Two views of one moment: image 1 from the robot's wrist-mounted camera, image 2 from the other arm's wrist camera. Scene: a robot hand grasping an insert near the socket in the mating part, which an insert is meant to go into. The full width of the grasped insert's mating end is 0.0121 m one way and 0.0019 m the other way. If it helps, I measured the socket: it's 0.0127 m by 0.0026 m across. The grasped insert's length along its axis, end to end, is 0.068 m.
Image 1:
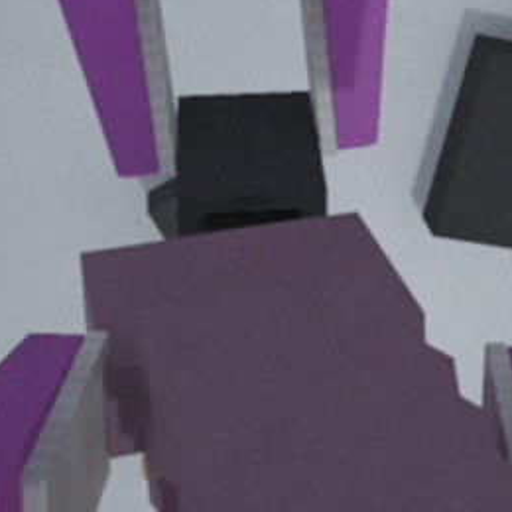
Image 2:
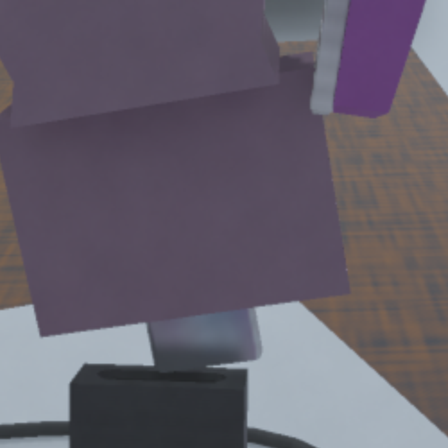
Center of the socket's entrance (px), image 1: [253, 221]
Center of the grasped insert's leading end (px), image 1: [212, 239]
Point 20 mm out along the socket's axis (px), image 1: [262, 334]
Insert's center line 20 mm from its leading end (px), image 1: [247, 325]
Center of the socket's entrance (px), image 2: [161, 375]
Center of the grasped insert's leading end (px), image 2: [209, 363]
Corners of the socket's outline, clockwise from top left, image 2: [106, 370], [219, 374], [217, 381], [102, 377]
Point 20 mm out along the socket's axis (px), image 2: [162, 192]
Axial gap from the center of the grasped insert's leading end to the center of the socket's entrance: 1.2 mm
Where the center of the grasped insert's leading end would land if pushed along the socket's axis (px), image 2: [209, 373]
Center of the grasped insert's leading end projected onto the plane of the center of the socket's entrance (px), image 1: [211, 233]

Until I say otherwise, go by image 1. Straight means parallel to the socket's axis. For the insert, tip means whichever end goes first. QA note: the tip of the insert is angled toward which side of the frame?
Left

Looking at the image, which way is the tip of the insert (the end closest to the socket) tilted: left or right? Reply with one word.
left

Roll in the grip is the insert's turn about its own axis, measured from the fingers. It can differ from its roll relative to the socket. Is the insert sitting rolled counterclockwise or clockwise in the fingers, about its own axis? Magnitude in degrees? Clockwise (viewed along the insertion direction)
2 degrees counterclockwise

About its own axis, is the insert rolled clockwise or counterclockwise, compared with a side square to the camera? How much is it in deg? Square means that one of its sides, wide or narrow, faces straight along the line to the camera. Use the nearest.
17 degrees clockwise

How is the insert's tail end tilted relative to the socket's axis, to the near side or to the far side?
Near side

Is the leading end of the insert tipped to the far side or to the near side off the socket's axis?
Far side

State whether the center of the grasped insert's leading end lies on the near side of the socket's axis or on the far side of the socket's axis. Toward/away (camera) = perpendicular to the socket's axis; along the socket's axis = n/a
Far side

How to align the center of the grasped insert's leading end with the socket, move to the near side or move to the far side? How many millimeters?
1.2 mm to the near side

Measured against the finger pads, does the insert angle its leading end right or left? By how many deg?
18 degrees left
